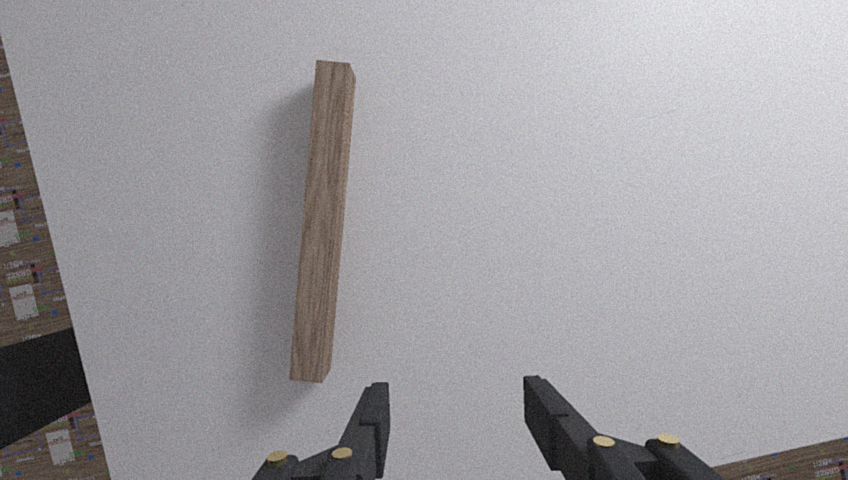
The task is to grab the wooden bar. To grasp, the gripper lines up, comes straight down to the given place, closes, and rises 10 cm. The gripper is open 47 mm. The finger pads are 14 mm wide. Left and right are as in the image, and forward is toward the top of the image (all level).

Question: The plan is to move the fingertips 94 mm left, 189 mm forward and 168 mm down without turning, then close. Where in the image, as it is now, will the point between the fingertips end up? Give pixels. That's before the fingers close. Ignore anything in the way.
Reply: (309, 52)

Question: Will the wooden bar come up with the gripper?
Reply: No
